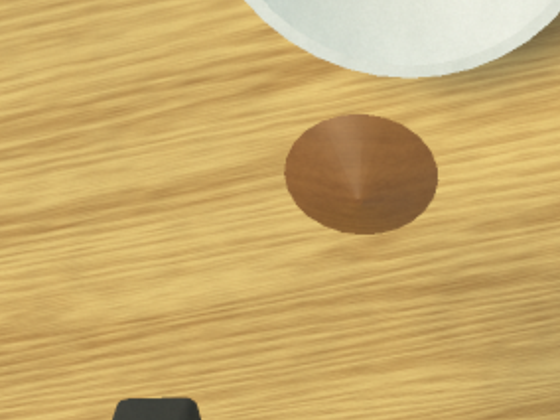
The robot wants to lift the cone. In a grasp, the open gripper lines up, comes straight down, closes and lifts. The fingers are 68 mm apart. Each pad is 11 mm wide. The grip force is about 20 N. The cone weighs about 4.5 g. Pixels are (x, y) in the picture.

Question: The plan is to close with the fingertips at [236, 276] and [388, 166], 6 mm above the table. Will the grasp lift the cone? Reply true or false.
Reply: false
